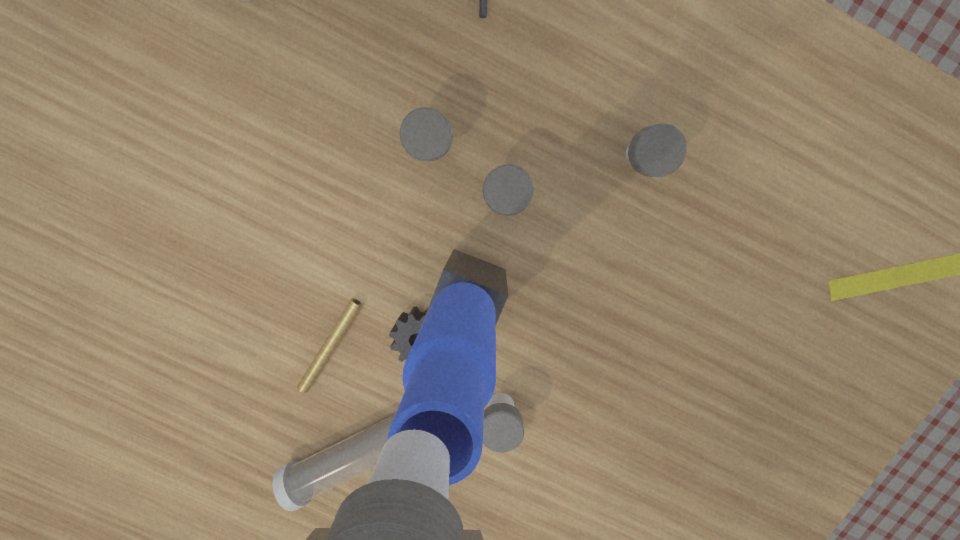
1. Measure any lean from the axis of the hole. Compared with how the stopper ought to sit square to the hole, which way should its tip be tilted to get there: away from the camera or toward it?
Away from the camera
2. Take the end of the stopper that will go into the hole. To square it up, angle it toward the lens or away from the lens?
Away from the lens
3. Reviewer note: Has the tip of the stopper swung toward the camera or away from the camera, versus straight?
The tip has swung 5.4° toward the camera.
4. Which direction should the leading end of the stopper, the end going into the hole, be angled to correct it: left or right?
right
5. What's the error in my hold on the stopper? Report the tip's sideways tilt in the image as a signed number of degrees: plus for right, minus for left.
-1.7°
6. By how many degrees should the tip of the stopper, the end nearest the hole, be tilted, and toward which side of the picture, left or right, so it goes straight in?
1.7° to the right
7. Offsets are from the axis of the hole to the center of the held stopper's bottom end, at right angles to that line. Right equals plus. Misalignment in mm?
-4.6 mm
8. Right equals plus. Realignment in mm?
4.6 mm
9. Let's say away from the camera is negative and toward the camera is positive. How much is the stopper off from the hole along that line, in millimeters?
-2.6 mm
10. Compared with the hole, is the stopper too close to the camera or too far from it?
Too far
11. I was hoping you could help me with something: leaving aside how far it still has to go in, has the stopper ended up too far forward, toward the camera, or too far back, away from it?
back
